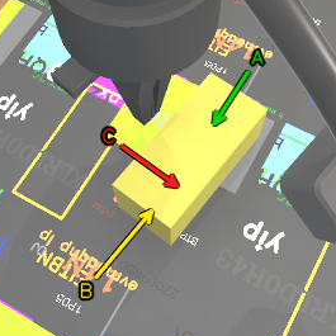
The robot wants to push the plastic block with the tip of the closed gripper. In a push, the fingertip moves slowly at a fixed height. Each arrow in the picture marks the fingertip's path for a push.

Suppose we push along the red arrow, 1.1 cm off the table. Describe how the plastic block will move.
It slides, and turns counterclockwise by about 25° (seen from above).
